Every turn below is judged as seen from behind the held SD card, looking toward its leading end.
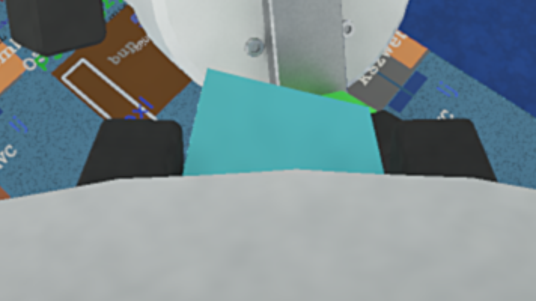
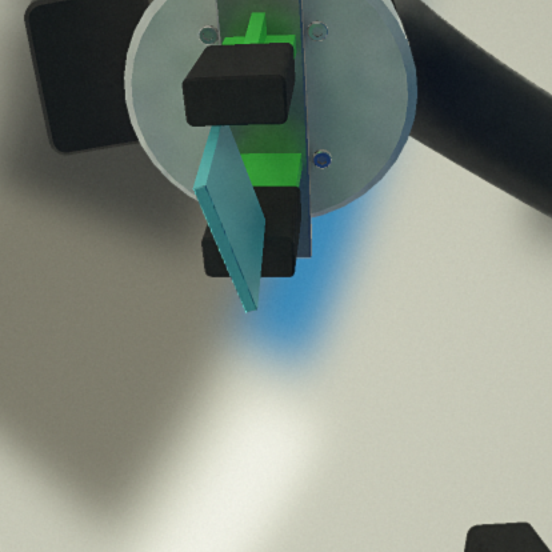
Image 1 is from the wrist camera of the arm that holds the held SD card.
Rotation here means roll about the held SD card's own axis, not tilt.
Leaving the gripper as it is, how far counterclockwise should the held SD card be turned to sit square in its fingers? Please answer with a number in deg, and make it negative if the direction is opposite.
15
